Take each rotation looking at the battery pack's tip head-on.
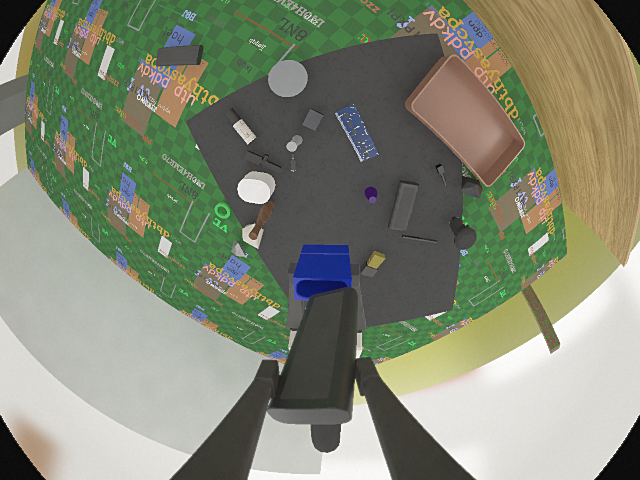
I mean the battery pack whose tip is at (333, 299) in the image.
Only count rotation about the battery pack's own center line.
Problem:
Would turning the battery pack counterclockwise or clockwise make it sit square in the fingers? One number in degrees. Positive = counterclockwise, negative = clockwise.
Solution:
19

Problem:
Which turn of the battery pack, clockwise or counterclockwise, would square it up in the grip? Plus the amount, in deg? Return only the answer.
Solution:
counterclockwise, 19 deg
